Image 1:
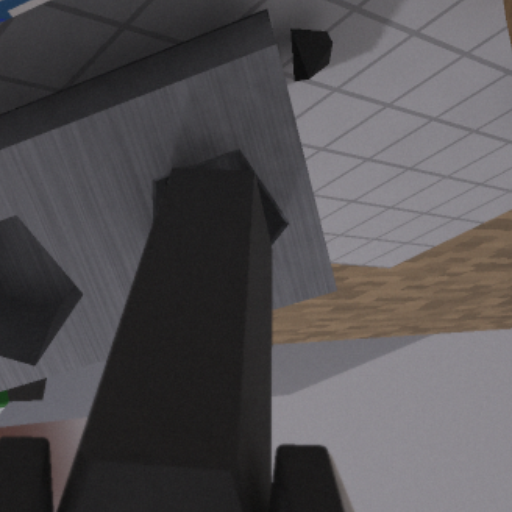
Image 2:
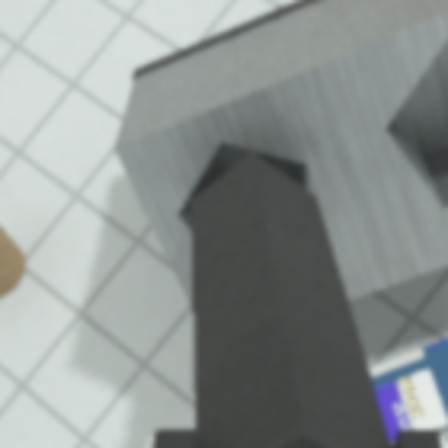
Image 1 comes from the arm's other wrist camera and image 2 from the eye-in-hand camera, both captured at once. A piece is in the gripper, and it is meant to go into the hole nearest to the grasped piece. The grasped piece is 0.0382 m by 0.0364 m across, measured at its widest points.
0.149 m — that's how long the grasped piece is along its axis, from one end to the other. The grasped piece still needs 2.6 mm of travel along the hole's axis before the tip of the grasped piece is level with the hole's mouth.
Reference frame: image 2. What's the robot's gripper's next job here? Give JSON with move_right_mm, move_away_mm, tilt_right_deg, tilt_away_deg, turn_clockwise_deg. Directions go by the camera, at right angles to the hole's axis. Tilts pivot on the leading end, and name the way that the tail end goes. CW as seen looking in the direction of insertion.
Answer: {"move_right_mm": -1.1, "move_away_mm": -0.8, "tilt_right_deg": -3, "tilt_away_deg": 1, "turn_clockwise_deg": -21}
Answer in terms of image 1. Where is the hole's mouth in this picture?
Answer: (213, 223)
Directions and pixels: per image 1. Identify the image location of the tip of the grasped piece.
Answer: (210, 223)
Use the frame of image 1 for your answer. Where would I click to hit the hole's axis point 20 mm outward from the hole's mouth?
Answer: (213, 246)
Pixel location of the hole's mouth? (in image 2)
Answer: (250, 210)
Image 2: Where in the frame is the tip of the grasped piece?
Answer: (254, 216)
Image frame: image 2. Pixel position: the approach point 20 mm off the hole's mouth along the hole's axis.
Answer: (250, 237)
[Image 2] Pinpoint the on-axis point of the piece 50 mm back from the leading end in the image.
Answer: (265, 286)
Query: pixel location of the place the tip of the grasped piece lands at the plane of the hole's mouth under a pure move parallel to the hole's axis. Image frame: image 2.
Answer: (253, 213)
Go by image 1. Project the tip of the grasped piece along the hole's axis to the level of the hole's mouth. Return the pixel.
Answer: (210, 221)
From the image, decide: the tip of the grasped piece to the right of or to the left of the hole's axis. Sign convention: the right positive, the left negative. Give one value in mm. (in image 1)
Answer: -1.1
